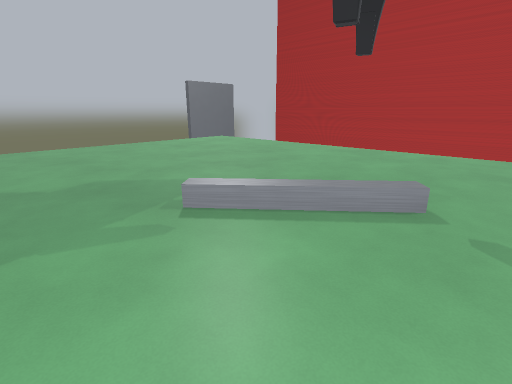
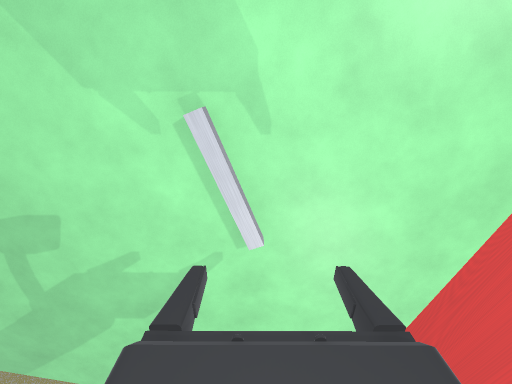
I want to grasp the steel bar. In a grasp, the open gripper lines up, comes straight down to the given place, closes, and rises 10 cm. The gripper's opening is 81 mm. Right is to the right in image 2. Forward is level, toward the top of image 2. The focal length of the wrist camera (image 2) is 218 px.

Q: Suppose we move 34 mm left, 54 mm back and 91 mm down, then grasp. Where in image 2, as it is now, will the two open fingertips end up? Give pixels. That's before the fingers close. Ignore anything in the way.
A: [197, 248] and [270, 249]

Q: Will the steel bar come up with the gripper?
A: No

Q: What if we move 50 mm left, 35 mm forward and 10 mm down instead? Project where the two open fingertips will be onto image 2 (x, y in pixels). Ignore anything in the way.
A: [123, 215] and [255, 216]

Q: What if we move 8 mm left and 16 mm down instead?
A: [199, 255] and [315, 255]

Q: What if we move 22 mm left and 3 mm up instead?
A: [170, 276] and [301, 276]

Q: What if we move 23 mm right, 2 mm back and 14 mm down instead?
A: [243, 259] and [360, 260]
